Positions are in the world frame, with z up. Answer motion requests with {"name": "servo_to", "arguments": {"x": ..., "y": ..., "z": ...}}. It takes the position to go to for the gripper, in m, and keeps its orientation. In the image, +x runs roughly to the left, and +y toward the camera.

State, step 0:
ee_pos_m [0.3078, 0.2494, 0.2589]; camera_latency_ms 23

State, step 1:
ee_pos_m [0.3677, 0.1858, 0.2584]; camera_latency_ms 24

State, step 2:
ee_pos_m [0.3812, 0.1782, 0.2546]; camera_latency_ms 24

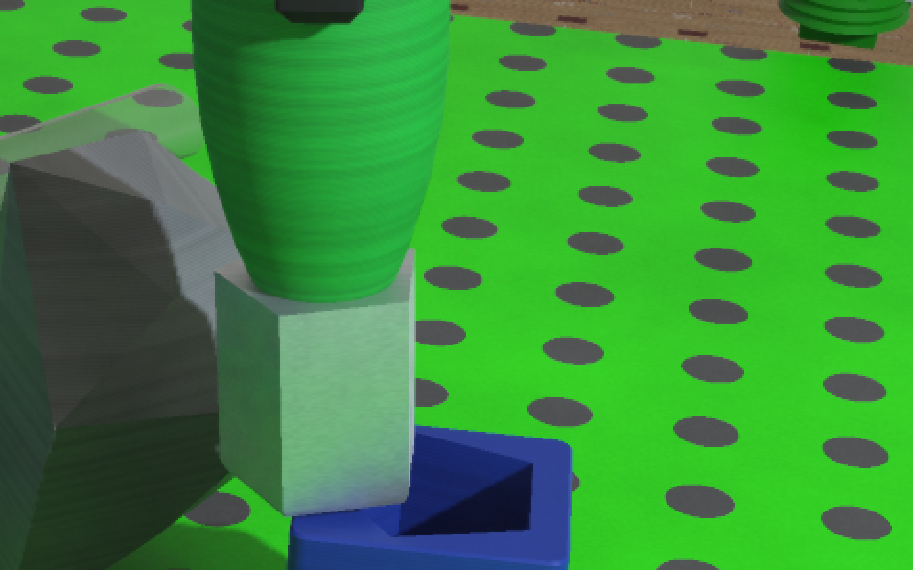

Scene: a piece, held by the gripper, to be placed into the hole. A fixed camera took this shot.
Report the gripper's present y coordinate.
0.1782
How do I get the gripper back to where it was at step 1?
{"name": "servo_to", "arguments": {"x": 0.3677, "y": 0.1858, "z": 0.2584}}
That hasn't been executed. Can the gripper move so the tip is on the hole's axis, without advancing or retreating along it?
{"name": "servo_to", "arguments": {"x": 0.3679, "y": 0.1769, "z": 0.2546}}
